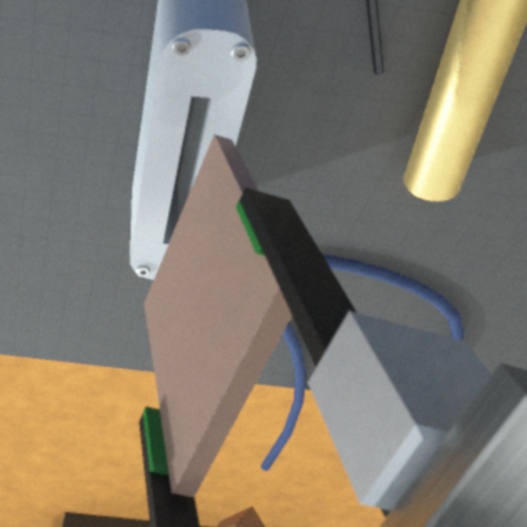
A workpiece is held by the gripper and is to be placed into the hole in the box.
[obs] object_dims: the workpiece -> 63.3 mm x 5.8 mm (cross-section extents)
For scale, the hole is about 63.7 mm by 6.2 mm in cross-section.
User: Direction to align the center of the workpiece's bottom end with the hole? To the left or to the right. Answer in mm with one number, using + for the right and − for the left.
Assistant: 0.5
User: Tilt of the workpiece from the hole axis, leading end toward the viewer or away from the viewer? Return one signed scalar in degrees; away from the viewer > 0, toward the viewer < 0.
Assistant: 16.4
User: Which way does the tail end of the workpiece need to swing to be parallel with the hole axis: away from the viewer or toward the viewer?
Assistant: Away
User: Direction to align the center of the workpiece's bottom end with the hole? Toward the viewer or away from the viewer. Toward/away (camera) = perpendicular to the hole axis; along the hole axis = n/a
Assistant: Toward
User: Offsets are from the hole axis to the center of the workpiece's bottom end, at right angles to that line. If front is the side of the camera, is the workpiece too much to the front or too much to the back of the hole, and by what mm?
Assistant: Too much to the back, 6.3 mm.
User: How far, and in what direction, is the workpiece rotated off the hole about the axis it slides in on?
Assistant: 13.4 degrees clockwise
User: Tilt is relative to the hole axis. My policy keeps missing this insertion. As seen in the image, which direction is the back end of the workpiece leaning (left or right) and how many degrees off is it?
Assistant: Right, 6.6 degrees
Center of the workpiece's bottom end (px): (185, 226)
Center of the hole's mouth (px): (184, 178)
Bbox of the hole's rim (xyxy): [162, 96, 211, 245]
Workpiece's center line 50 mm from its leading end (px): (211, 316)
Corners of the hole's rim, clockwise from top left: (191, 96), (211, 97), (179, 245), (162, 243)
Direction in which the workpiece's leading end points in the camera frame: [-0.03, -0.49, 0.87]
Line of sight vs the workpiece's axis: 29.1 degrees
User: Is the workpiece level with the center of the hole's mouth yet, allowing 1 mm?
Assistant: No
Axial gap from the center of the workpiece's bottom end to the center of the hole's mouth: 16.0 mm
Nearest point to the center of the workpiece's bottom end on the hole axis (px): (186, 211)
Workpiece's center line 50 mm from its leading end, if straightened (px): (190, 356)
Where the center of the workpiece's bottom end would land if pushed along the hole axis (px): (183, 192)
